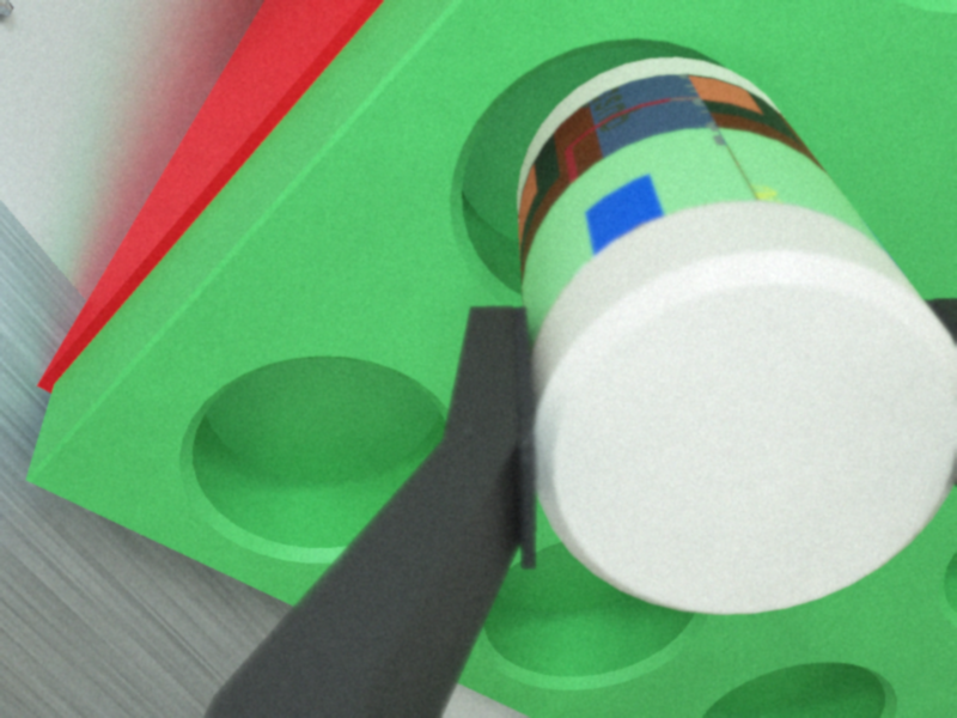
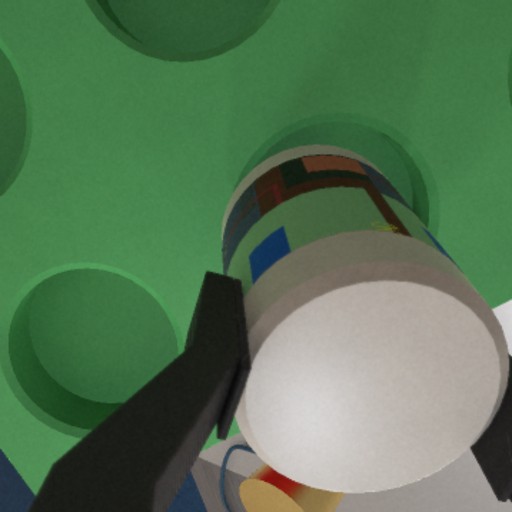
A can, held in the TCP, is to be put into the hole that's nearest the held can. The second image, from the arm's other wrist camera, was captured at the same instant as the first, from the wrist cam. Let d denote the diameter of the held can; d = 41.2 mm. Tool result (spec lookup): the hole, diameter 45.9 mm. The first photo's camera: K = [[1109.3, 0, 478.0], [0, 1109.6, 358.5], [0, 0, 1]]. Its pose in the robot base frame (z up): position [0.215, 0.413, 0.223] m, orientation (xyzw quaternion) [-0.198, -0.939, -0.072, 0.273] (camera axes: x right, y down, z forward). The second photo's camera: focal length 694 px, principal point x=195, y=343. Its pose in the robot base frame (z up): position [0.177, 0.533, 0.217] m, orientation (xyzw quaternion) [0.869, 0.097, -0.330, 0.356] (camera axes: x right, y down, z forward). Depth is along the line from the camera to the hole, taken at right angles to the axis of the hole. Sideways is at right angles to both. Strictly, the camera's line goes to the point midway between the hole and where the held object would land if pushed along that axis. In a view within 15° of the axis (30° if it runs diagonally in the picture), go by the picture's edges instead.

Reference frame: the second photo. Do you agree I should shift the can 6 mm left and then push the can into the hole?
No. That move goes the wrong way. Tilt the can's rear end 4° left and 10° up in the image, pivoting on its leading end. Shift the can 6 mm right. Then guide it straight in.
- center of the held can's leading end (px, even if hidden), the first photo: x=656, y=194
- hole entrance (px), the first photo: x=613, y=197
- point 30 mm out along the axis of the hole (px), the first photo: x=660, y=311
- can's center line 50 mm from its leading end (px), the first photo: x=717, y=363
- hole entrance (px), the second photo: x=332, y=222
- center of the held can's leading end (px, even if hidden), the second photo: x=309, y=231
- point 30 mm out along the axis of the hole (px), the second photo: x=348, y=247
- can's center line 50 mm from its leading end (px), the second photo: x=348, y=334
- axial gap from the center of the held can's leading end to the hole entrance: 5 mm
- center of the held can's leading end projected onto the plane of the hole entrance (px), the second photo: x=307, y=227
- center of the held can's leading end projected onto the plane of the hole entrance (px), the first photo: x=648, y=177
